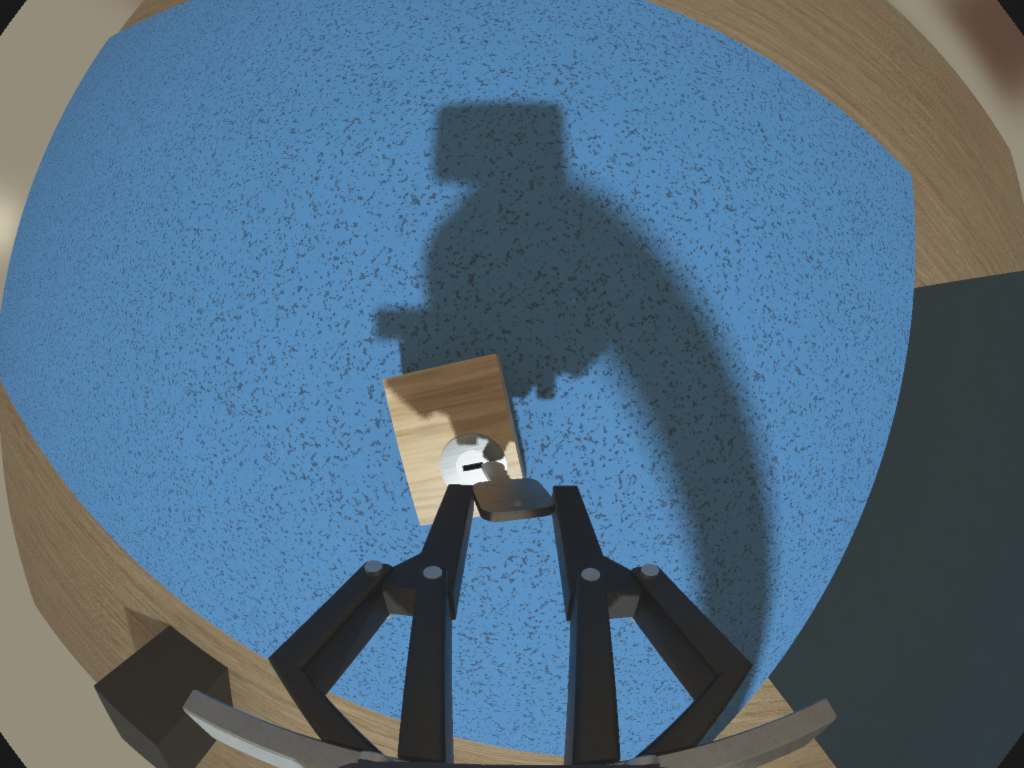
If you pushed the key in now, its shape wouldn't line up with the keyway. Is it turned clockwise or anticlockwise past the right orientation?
It's turned clockwise past it.

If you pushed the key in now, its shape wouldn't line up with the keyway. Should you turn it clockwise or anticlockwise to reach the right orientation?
Turn it anticlockwise.

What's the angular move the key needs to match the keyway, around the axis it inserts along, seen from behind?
13 degrees counterclockwise

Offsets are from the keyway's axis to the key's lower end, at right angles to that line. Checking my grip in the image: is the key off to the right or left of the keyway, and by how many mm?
Right, 7 mm

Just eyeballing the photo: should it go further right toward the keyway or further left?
It should go further left.

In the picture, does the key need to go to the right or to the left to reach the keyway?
It needs to go to the left.

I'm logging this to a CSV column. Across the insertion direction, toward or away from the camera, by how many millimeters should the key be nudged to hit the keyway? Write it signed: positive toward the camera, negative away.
-5

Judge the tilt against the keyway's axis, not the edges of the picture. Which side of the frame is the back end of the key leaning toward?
Right

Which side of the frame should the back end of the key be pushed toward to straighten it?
Left
